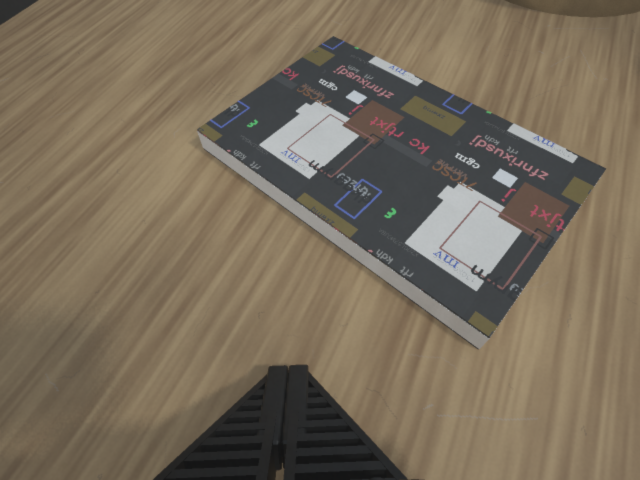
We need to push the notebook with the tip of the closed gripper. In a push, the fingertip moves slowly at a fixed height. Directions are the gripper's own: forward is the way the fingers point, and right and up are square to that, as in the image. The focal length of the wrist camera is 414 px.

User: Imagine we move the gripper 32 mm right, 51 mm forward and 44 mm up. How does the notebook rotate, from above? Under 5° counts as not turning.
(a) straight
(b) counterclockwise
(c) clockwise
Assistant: a
